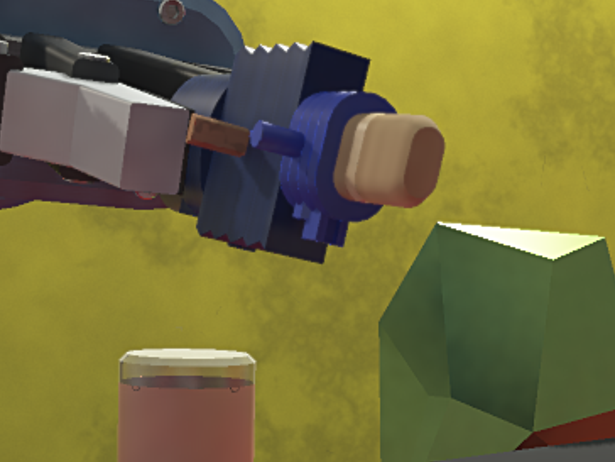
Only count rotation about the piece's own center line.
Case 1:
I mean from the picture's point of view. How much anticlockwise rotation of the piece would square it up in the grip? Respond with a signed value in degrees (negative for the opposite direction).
8

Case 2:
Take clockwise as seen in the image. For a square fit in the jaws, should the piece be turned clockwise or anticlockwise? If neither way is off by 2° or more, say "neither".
Anticlockwise

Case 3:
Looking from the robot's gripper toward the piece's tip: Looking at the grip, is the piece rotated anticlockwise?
Yes

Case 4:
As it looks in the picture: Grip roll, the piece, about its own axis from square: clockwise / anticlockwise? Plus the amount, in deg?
8° clockwise

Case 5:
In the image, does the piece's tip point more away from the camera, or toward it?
Toward
